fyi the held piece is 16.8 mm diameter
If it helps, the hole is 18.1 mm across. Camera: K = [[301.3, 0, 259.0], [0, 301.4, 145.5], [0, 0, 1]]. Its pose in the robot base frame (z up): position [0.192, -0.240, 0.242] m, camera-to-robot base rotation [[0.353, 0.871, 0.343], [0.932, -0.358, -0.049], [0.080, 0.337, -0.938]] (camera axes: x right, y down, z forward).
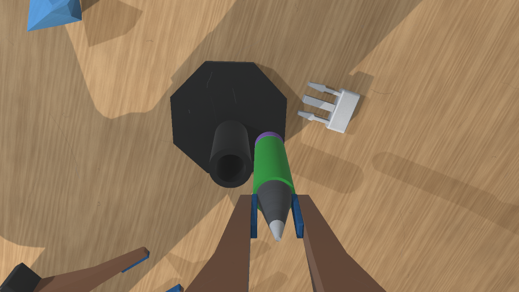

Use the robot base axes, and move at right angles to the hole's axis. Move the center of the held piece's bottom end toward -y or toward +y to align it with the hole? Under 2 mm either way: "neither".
-y
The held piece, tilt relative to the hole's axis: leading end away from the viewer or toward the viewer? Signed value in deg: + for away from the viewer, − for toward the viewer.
1
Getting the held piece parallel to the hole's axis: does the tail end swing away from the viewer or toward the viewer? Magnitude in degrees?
away, 1°
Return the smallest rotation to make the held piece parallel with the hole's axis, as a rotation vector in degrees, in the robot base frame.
[-4, 2, 0]
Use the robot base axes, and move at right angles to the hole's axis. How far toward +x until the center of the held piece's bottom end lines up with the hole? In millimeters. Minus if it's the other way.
6.1
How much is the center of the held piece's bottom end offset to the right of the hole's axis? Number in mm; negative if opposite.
24.4
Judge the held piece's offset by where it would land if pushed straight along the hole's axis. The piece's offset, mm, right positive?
24.4 mm
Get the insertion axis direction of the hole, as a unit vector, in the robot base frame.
[0.00, 0.00, -1.00]
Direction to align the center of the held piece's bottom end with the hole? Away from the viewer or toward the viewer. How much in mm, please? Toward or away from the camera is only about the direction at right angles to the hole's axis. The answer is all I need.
away, 12.5 mm
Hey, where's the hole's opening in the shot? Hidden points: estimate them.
(230, 168)
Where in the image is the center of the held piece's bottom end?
(269, 145)
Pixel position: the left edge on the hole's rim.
(215, 170)
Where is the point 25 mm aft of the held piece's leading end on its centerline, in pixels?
(270, 161)
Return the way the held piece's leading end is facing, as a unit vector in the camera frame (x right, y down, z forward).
[0.00, -0.33, 0.94]
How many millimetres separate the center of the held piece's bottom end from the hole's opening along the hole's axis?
2.4 mm
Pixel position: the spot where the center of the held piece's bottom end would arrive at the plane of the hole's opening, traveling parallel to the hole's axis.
(268, 143)
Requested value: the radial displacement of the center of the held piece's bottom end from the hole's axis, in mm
27.4 mm
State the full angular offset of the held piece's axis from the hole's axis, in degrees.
5°
